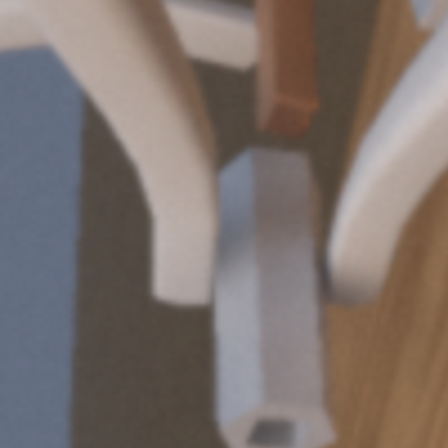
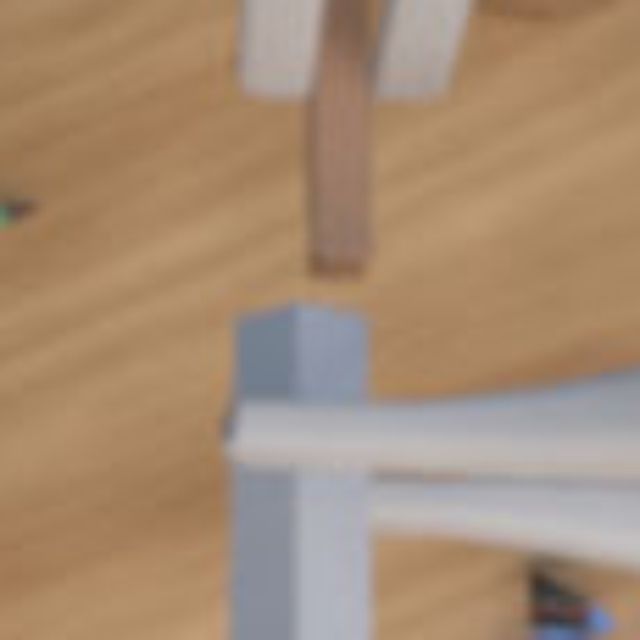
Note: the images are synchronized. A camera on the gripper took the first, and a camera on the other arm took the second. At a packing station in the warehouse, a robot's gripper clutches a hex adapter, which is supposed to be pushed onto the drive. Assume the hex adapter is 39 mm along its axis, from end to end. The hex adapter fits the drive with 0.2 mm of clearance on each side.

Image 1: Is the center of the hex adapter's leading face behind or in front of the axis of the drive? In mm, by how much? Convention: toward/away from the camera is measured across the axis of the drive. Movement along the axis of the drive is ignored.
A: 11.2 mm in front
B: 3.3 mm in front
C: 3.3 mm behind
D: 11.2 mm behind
C

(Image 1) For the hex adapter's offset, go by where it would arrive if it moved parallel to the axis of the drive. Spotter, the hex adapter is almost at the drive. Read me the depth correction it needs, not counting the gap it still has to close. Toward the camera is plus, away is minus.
+3.3 mm

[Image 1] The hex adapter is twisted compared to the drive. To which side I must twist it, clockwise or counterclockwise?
Clockwise

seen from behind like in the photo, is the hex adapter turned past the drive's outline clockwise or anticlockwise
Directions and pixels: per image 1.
anticlockwise

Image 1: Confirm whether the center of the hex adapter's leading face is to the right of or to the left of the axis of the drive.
Left

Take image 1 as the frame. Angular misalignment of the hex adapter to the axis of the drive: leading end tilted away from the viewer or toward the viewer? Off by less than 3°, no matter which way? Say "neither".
neither

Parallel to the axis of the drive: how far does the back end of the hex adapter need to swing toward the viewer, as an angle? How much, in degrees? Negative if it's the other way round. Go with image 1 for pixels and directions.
+1
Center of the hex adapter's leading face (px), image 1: (266, 184)
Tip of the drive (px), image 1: (287, 120)
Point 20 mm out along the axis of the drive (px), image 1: (291, 239)
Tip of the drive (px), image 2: (340, 269)
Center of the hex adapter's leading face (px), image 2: (300, 330)
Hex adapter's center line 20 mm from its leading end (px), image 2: (300, 523)
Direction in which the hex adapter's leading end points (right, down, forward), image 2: [0.01, -0.96, 0.29]
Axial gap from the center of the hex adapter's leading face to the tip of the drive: 7.6 mm
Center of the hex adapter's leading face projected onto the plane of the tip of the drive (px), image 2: (300, 261)
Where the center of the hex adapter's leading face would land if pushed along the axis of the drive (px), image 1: (265, 141)
